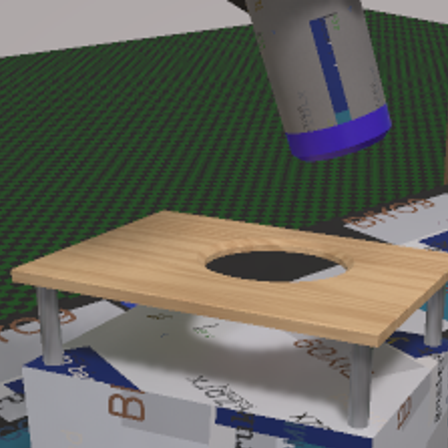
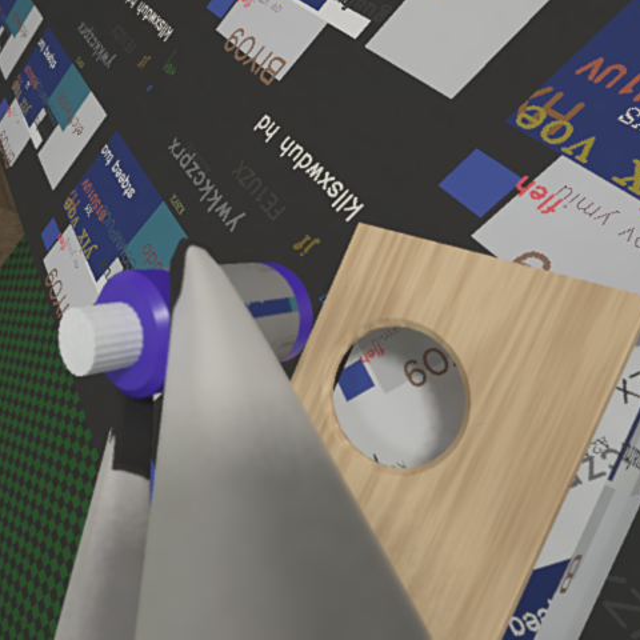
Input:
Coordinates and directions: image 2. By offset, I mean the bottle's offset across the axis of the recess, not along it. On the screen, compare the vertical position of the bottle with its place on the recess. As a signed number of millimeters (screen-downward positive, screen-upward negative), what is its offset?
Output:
-11.8 mm
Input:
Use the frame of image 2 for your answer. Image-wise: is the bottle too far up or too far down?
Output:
Too far up
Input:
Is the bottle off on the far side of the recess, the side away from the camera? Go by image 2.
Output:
Yes
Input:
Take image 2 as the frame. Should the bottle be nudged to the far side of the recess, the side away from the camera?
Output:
No
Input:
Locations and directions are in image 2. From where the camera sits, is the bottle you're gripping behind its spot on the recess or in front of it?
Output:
Behind
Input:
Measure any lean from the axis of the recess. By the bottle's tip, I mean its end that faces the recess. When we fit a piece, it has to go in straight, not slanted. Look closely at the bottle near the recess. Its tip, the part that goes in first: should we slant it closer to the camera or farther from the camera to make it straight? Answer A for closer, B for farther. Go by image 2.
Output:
A
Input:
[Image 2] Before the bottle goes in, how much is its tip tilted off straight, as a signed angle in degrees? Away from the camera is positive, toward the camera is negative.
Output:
+6°
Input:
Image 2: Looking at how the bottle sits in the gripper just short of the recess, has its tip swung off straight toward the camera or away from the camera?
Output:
Its tip has swung 6° away from the camera.
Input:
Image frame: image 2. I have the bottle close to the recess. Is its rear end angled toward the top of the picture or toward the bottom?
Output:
Bottom
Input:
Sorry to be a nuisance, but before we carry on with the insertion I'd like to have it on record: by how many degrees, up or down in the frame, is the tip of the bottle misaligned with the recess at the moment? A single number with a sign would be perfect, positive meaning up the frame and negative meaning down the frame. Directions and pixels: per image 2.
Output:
+18°
